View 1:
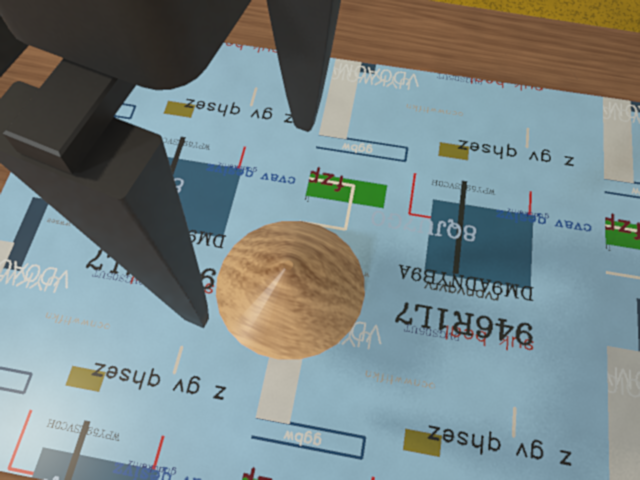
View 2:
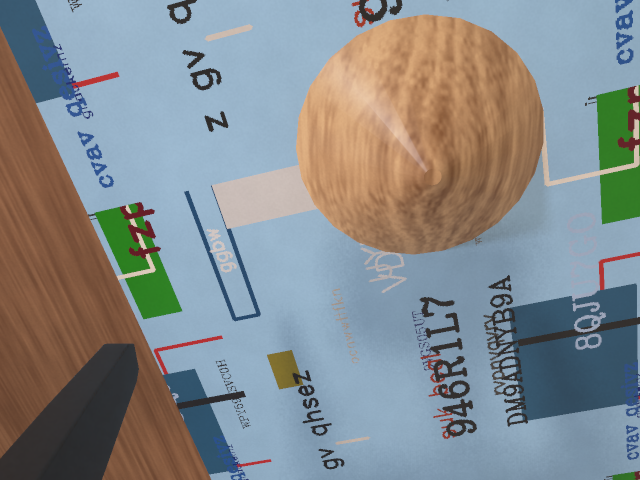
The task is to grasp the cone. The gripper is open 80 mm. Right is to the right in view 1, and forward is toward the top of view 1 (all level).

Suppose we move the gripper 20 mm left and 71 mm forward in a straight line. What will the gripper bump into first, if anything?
Nothing
